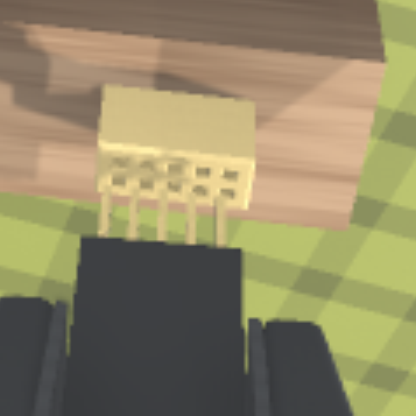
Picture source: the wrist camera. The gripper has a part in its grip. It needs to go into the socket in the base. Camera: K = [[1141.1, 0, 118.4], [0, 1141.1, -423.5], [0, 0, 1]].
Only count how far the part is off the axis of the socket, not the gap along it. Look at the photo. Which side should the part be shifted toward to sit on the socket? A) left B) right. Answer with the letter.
B

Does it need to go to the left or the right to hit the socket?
right
